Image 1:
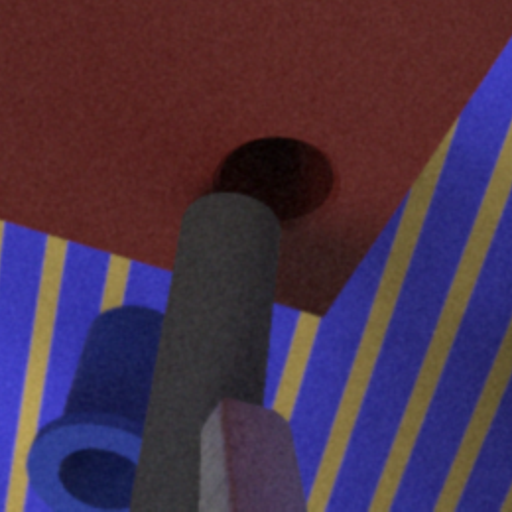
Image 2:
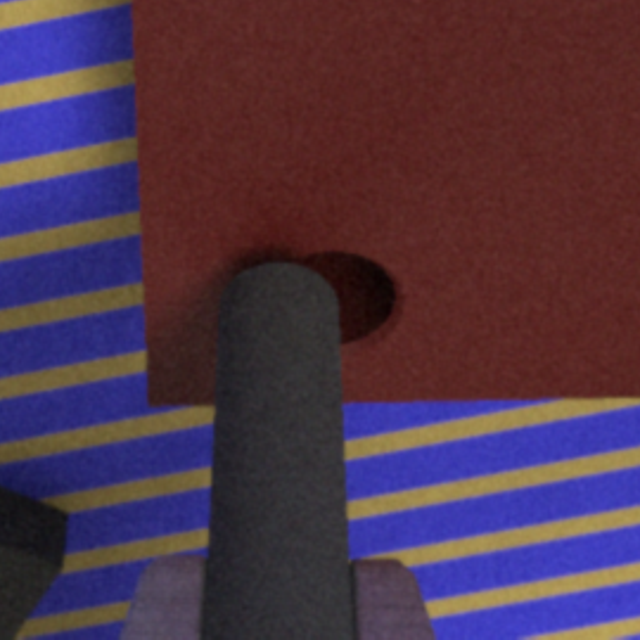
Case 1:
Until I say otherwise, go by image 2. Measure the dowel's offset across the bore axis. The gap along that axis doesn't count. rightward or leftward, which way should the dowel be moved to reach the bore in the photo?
rightward
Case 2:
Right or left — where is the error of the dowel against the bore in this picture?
Left
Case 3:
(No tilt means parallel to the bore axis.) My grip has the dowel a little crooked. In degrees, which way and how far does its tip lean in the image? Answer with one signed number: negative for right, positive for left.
-2°
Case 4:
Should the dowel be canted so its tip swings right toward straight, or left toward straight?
Left
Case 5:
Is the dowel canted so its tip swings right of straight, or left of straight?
Right
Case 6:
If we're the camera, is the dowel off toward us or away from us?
toward us
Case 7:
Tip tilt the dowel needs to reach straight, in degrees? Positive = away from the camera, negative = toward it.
-5°
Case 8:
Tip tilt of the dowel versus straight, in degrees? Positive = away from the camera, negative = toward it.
+5°
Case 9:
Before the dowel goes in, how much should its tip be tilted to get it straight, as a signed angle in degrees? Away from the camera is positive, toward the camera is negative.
-5°
